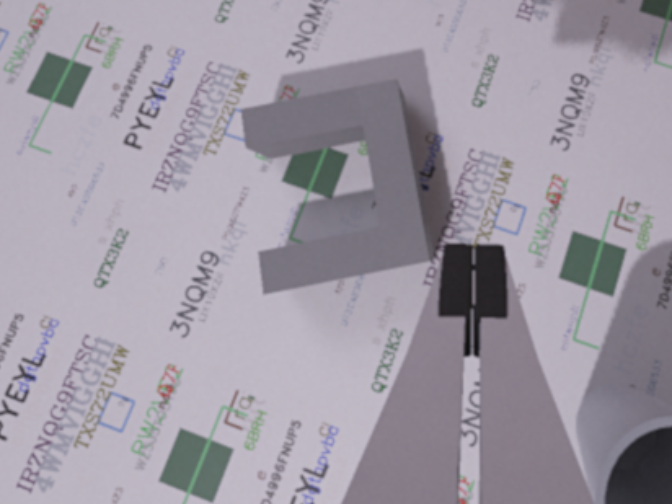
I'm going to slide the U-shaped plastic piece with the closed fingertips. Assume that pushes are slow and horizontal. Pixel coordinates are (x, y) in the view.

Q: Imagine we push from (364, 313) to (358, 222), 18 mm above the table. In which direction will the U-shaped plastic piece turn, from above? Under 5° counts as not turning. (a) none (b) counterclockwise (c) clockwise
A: a
